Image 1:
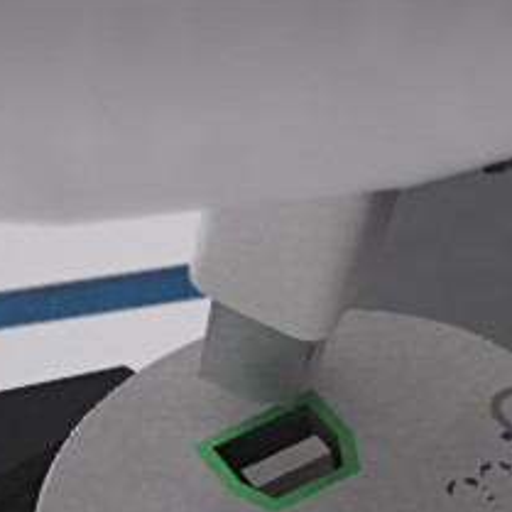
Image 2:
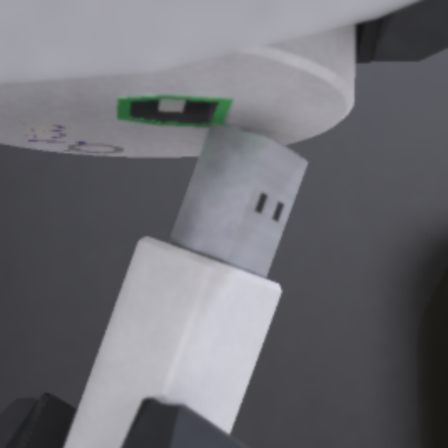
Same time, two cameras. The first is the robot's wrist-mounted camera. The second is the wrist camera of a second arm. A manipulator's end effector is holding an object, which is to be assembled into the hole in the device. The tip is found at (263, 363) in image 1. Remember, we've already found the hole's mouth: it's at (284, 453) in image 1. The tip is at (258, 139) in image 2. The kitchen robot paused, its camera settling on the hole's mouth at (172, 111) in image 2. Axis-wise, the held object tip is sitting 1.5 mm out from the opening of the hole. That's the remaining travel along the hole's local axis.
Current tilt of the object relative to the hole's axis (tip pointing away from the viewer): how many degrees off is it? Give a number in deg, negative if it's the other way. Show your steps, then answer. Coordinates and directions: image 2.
If it were straight, the object would be seen about 77° from end-on
It's seen about 83° from end-on
Its back end leans 83 - 77 = 6° away from the viewer, so its tip points toward the viewer
Answer: -6
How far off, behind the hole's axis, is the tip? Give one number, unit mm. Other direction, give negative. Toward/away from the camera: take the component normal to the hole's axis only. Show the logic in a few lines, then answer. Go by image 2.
Image 2: tip at (258, 139), hole at (172, 111)
Image 1: tip at (263, 363), hole at (284, 453)
Let g be the gap along the axis, d the offset away from image 2's camera, and s the offset to the right in image 2
s ≈ 7.8 mm
In image 2 it looks 2.3 mm out along the axis: 0.97 g + 0.25 d - 0.01 s = 2.3
In image 1 it looks -0.4 mm across the axis (right is positive): 0.88 d - 0.48 s = -0.4
Solving: g = 1.5 mm, d = 3.8 mm
Answer: 3.8
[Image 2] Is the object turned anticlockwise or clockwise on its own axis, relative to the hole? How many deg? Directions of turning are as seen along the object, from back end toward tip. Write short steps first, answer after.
Across its tip, its midline runs from (226, 130) to (291, 148)
Matched to the hole, that would run from (221, 125) to (294, 153)
So it's rolled about 36° anticlockwise
Answer: Anticlockwise, 36 degrees
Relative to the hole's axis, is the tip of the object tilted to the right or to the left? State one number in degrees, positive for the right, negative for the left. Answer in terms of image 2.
19
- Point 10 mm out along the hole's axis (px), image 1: (266, 350)
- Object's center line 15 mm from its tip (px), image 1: (294, 232)
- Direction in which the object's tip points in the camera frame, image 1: [-0.27, 0.50, 0.82]
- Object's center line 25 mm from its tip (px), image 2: (166, 390)
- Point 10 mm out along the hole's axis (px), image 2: (170, 222)
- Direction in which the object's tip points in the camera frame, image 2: [0.34, -0.94, -0.04]
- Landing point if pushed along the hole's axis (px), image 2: (258, 123)
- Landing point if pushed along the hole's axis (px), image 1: (266, 377)
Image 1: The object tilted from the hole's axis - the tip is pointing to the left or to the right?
Left
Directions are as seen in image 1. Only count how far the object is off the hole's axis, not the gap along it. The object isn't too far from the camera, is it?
Yes, it is.
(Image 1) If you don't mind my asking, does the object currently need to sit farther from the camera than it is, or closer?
closer
